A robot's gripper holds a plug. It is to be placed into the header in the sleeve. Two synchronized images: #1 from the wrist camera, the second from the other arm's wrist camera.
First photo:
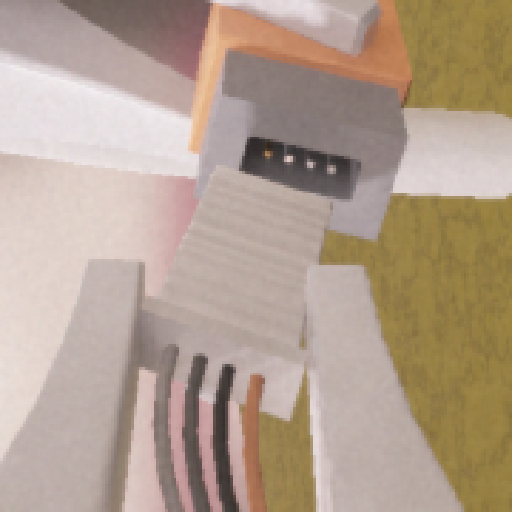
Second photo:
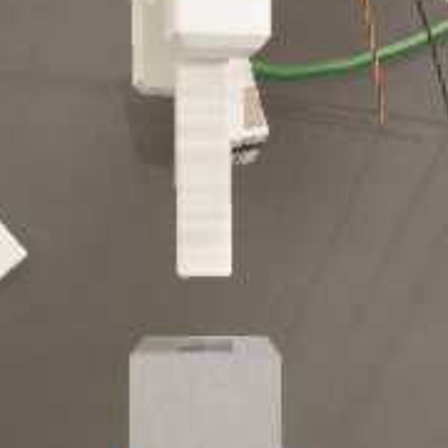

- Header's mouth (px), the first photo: (300, 168)
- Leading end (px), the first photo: (269, 201)
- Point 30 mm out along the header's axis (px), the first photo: (306, 352)
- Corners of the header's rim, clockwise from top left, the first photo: (248, 134), (363, 161), (351, 202), (237, 175)
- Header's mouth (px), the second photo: (205, 345)
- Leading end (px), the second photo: (203, 263)
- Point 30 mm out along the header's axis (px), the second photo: (205, 51)
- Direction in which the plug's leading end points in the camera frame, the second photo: [0.01, 1.00, 0.04]
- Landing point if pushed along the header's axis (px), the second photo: (203, 349)
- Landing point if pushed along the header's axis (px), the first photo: (270, 160)
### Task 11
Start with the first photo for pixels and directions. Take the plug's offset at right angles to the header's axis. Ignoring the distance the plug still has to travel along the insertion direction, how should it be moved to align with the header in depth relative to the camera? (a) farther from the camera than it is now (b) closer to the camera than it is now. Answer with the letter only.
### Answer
a
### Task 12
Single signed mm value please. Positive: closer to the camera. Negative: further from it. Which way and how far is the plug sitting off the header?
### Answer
1
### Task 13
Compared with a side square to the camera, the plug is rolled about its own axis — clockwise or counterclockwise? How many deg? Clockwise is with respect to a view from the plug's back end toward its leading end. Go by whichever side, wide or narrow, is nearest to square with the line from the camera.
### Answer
Counterclockwise, 3°
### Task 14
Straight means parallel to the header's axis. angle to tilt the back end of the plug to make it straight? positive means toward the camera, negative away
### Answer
-3°
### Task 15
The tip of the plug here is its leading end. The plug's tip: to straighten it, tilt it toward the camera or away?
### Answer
Toward, by 3°.
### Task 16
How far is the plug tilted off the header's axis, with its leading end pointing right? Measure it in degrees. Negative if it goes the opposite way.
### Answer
10
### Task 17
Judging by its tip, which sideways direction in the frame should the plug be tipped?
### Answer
Left
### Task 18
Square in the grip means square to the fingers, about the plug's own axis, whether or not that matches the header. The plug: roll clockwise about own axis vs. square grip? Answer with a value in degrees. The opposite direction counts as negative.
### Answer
12
